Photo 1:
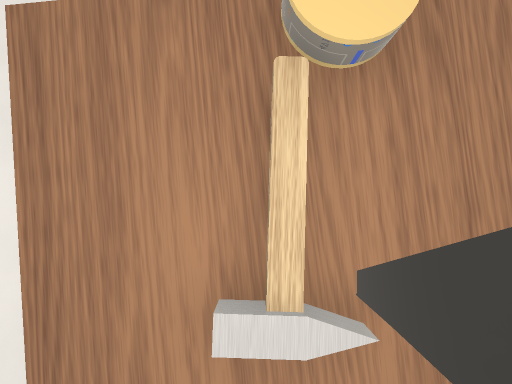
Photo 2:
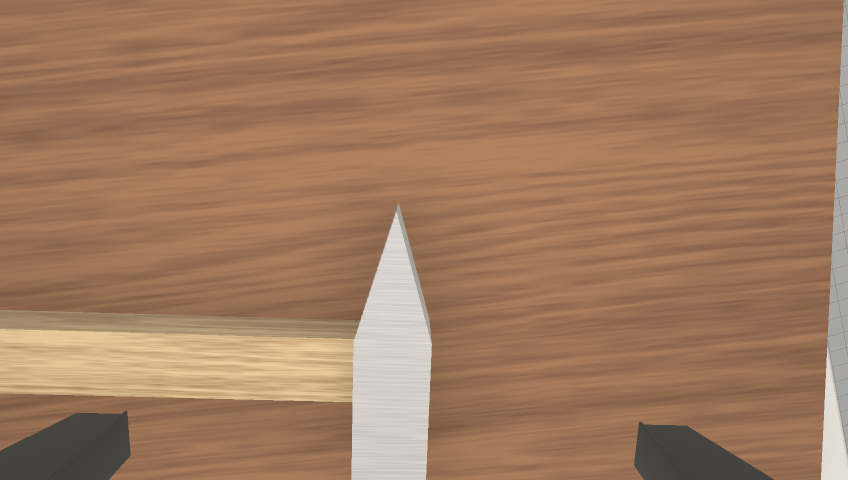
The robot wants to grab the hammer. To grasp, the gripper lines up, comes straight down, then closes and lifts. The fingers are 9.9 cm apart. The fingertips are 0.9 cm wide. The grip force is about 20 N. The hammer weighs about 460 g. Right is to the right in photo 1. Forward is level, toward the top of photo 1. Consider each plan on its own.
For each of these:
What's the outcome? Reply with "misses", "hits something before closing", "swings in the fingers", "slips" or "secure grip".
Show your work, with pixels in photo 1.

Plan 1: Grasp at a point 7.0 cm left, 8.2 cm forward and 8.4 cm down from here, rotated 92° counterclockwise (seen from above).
Open fingertips: [136, 205] and [284, 203]
Their height above the table: 1.3 cm
Way in: a finger hits the hammer at [286, 211].
Answer: hits something before closing

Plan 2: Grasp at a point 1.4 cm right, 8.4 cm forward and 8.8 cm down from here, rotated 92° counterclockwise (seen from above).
Open fingertips: [262, 202] and [408, 201]
Their height above the table: 1.0 cm
Way in: clear.
The fingers overlap it by 1.0 cm from their tips.
Width at the pads: 2.8 cm
Once gripped, the pads press on it about 20° from head-on.
Weight: about 460 g
Center of mass: [278, 313], 7.3 cm horizontally from the middle of where it's gripped
That's more twist than the pads can resist.
Answer: swings in the fingers
